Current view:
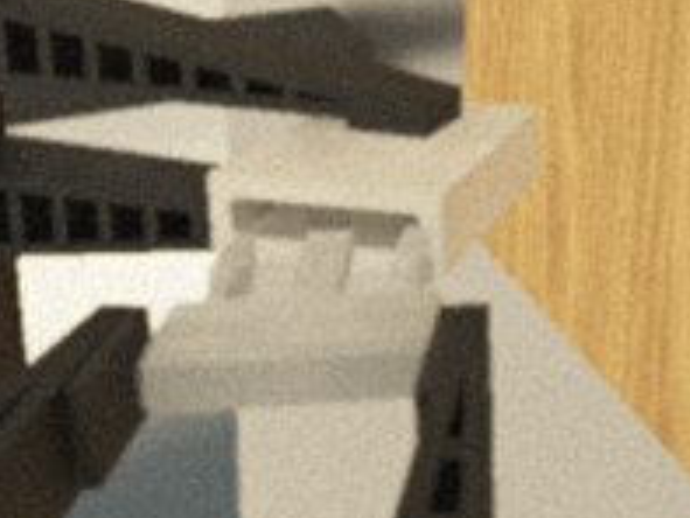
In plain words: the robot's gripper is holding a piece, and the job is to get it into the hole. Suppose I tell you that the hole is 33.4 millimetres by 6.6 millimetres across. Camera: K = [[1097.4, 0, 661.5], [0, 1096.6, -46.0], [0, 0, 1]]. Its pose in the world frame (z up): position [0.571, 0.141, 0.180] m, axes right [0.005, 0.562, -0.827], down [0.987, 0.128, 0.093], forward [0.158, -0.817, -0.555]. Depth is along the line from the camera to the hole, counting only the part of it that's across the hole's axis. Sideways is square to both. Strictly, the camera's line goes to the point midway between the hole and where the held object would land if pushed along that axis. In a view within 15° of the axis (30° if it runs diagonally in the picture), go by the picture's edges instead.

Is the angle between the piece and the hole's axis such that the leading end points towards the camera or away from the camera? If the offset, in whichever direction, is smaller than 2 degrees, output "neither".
away
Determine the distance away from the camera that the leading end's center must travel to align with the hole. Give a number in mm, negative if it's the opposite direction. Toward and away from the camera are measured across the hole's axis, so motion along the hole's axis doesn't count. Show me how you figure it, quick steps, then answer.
Leading end at (331, 244), hole at (323, 224)
Gap along the axis ≈ 6.5 mm
Pushed straight in, it lands at (352, 227)
Its miss has a component of 20.9 px towards the camera
Scale that way ≈ 5.41 px/mm
Offset = 20.9 / 5.41 = 3.9 mm
So: 3.9
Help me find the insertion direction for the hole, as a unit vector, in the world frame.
[0.00, -0.69, -0.73]
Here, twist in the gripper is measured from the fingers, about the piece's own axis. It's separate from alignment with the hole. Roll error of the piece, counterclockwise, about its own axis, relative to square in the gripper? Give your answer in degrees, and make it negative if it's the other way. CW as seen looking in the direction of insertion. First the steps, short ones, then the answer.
Across its leading end, its midline runs from (233, 248) to (427, 240)
Square in the fingers, that would run from (233, 250) to (427, 238)
So it's rolled about 1° clockwise
So: -1
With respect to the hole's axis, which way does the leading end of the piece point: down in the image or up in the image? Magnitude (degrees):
up, 16 degrees
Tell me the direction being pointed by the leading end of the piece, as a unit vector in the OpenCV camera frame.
[-0.14, -0.23, 0.96]
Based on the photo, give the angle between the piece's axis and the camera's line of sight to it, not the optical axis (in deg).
29 degrees
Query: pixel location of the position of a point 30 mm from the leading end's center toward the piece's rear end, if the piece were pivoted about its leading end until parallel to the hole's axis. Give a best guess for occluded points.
(212, 341)
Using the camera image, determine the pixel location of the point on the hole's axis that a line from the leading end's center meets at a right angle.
(302, 241)
